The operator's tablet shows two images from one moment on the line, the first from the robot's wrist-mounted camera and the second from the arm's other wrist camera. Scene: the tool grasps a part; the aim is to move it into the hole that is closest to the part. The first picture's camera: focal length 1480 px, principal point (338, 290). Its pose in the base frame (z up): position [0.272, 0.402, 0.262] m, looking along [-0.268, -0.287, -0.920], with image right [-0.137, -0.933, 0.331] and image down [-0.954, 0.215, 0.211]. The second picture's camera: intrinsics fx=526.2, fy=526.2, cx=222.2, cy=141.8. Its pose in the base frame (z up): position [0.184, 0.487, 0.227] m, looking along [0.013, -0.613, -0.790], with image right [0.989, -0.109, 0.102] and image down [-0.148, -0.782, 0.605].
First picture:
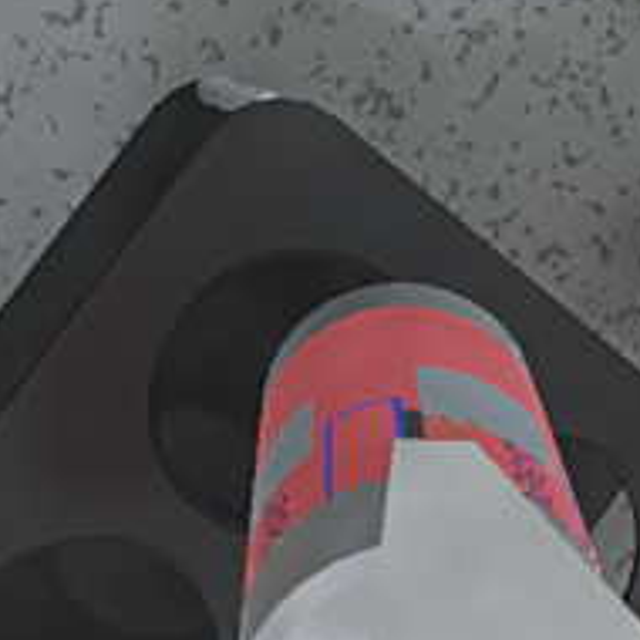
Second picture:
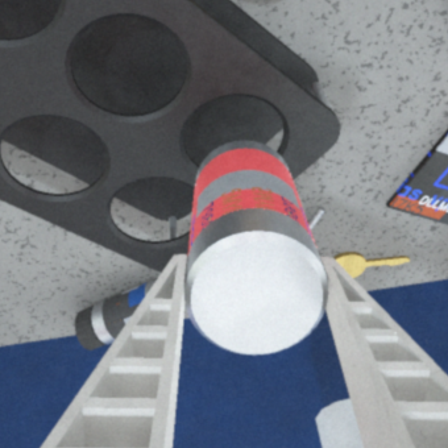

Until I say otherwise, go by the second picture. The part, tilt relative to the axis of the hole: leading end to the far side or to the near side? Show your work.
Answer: If it were straight, the part would be seen about 43° from end-on
It's seen about 23° from end-on
Its tail end leans 43 - 23 = 20° to the near side, so its leading end points to the far side
Answer: Far side
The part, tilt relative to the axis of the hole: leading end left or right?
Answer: Right
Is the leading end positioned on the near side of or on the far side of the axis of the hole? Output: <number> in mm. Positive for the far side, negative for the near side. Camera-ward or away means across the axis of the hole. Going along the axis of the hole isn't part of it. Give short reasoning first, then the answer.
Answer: The second picture: leading end at (243, 184), hole at (234, 140)
The first picture: leading end at (397, 406), hole at (297, 396)
Let g be the gap along the axis, d the offset away from the second picture's camera, and s the offset to the right in the second picture
s ≈ 0.0 mm
In the second picture it looks 19.1 mm out along the axis: 0.61 g + 0.79 d = 19.1
In the first picture it looks -9.2 mm across the axis (down is positive): -0.84 d - 0.55 s = -9.2
Solving: g = 17.1 mm, d = 11.0 mm
Answer: 11.0
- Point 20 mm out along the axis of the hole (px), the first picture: (338, 433)
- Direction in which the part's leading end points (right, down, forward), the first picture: [-0.01, -0.32, 0.95]
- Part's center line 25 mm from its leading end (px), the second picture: (246, 209)
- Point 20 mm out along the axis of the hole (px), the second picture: (240, 169)
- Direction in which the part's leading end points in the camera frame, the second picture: [-0.01, -0.32, 0.95]
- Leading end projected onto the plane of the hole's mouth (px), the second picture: (238, 159)
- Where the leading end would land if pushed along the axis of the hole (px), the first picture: (359, 377)
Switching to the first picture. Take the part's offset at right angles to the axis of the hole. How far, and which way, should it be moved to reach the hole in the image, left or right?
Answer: 10.7 mm left
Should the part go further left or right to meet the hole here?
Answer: left
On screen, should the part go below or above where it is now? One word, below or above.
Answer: below
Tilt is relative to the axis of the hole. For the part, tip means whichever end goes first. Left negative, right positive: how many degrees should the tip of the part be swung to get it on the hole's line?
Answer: -19°
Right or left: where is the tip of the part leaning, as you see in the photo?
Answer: right
